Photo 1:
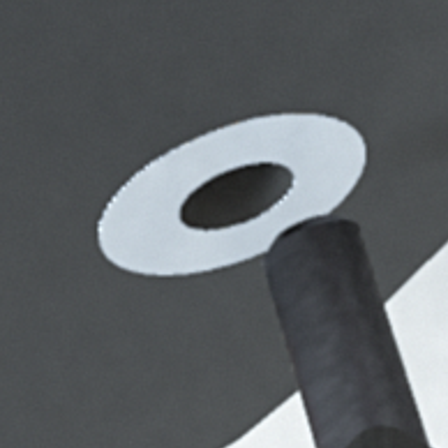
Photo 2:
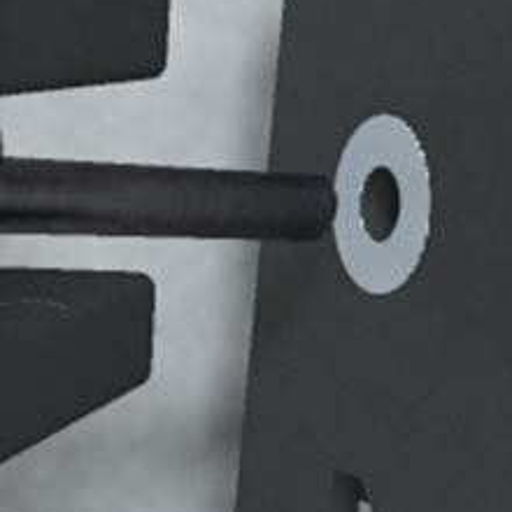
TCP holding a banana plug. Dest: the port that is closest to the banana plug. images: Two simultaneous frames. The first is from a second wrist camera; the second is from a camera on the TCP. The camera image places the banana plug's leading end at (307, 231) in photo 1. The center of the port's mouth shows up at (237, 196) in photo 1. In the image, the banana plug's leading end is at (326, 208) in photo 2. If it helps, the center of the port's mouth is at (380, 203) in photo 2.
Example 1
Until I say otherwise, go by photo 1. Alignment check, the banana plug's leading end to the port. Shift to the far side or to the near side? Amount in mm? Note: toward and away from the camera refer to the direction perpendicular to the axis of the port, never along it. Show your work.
Photo 1: leading end at (307, 231), port at (237, 196)
Photo 2: leading end at (326, 208), port at (380, 203)
Let g be the gap along the axis, d the offset away from photo 1's camera, and s the offset to the right in photo 1
s ≈ 2.1 mm
In photo 1 it looks 2.3 mm out along the axis: 0.88 g + 0.48 d - 0.01 s = 2.3
In photo 2 it looks 0.1 mm across the axis (down is positive): -0.83 d + 0.56 s = 0.1
Solving: g = 1.9 mm, d = 1.3 mm
=> 1.3 mm to the near side

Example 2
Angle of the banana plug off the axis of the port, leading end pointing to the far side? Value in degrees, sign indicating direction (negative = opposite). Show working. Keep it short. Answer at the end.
If it were straight, the banana plug would be seen about 63° from end-on
It's seen about 69° from end-on
Its rear end leans 69 - 63 = 6° to the far side, so its leading end points to the near side
=> -6
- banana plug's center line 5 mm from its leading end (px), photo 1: (343, 349)
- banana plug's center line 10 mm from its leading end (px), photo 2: (143, 200)
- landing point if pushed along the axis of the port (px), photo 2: (358, 206)
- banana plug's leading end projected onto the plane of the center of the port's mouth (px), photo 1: (293, 191)

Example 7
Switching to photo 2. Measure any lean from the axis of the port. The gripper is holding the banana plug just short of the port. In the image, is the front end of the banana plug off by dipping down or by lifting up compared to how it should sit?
down
